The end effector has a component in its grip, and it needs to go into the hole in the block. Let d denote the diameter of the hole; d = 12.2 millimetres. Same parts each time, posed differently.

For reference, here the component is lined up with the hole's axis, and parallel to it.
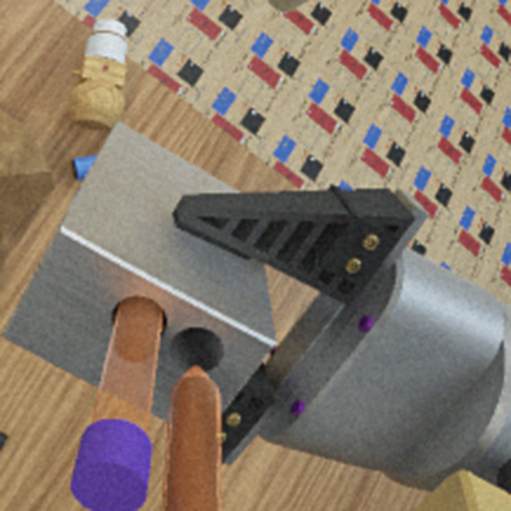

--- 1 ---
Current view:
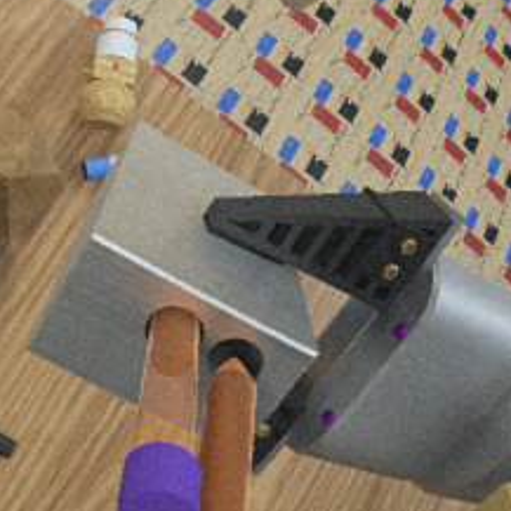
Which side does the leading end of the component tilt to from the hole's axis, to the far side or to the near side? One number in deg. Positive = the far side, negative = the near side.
-2

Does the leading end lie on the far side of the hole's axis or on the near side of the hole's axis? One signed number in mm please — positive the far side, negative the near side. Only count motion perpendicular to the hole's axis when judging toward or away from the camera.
-0.2

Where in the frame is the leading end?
(233, 362)

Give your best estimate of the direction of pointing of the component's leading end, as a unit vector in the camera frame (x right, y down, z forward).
[0.06, -0.35, 0.94]

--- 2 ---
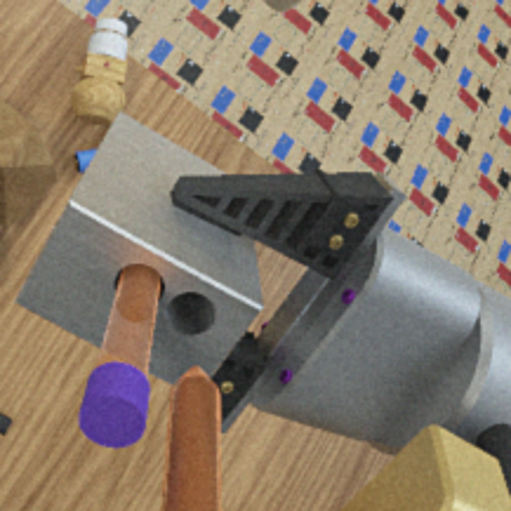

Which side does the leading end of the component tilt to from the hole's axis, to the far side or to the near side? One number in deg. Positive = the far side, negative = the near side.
0

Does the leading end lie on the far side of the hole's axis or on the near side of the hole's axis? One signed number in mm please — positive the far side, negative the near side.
-1.0

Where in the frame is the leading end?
(195, 370)

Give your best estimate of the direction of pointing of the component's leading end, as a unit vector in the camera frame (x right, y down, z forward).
[-0.03, -0.32, 0.95]

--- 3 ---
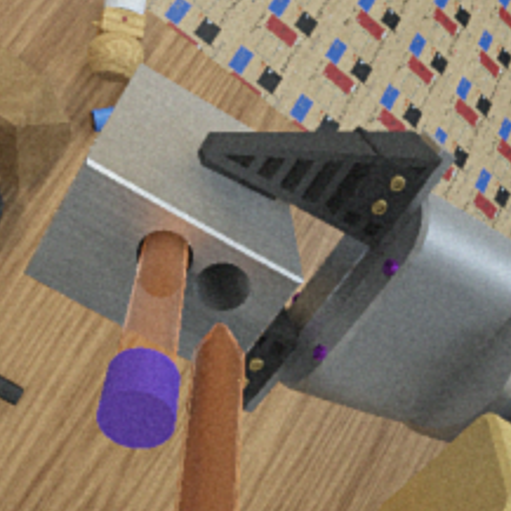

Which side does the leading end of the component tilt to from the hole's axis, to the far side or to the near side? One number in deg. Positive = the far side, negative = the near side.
-6

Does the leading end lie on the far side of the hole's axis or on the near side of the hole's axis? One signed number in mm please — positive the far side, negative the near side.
+1.5

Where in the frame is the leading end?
(220, 327)

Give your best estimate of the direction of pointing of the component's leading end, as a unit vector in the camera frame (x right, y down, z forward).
[0.04, -0.47, 0.88]
